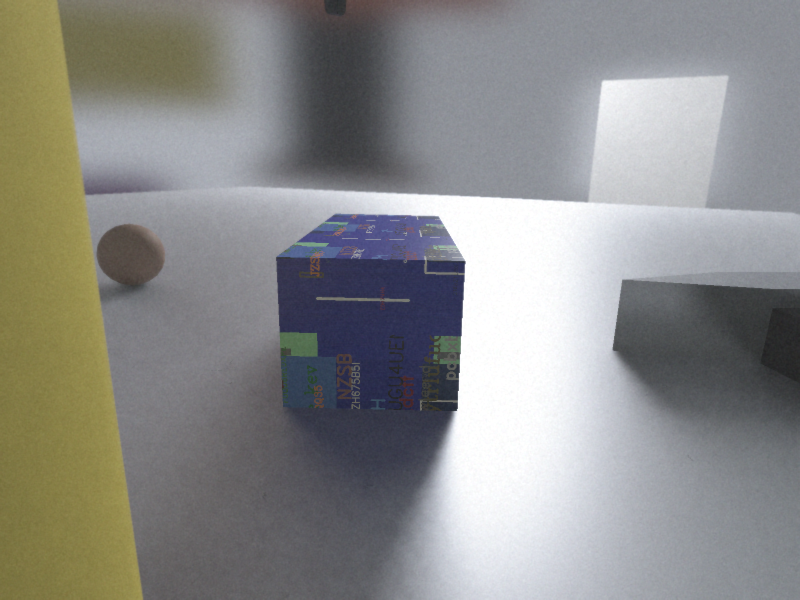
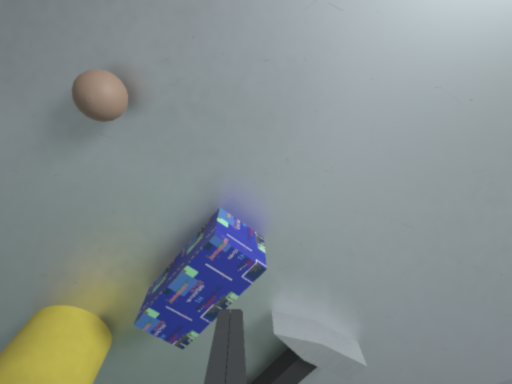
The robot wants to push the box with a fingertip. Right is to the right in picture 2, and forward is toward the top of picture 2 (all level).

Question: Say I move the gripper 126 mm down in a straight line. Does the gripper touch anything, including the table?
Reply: No.
